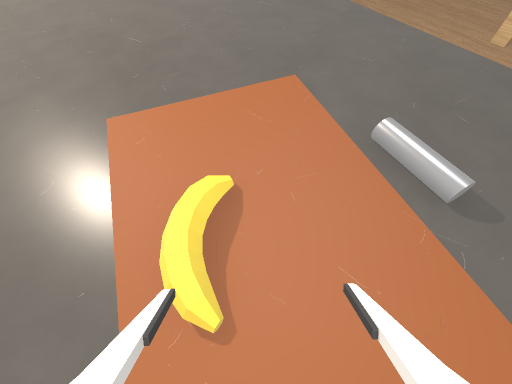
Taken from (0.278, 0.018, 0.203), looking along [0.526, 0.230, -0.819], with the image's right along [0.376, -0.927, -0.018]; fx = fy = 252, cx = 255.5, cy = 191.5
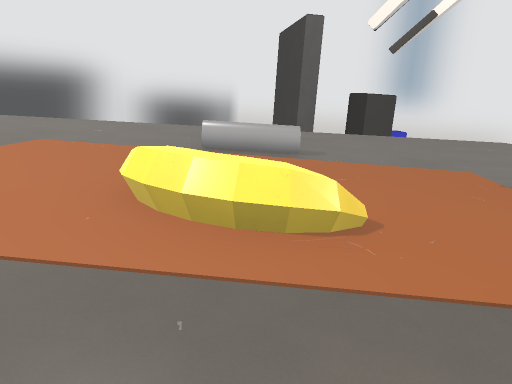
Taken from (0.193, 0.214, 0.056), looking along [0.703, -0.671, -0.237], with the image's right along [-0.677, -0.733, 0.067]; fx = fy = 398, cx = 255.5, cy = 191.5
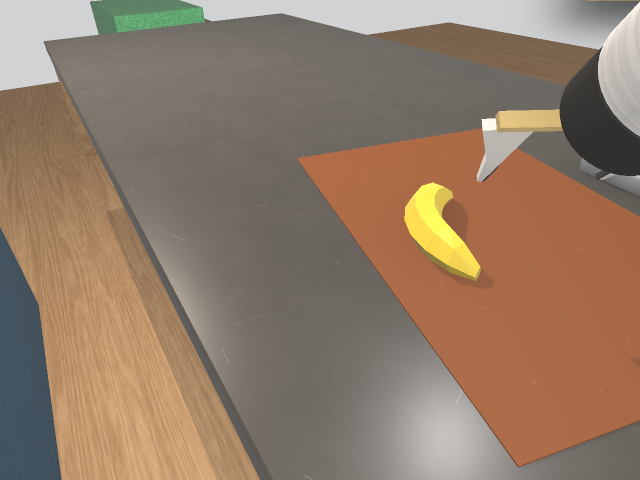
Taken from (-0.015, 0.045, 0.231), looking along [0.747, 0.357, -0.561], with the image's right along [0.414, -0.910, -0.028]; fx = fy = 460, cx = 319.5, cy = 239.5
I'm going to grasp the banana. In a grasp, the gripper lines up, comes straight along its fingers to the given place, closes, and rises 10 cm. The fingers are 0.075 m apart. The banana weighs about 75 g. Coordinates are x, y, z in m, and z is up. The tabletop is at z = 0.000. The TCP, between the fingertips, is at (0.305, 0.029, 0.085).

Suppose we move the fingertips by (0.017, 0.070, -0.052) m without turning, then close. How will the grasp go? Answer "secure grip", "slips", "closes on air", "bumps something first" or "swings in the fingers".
closes on air

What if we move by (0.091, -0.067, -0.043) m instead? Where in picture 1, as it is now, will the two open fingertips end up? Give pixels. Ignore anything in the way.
(340, 219) and (445, 216)

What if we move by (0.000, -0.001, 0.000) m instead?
(177, 292) and (344, 287)

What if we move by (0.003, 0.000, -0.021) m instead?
(189, 297) and (333, 292)

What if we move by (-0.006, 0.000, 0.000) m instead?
(168, 305) and (340, 300)

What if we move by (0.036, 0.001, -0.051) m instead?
(223, 259) and (332, 256)

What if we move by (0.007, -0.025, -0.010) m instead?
(234, 303) and (393, 298)

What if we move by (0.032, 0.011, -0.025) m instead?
(199, 244) and (323, 240)
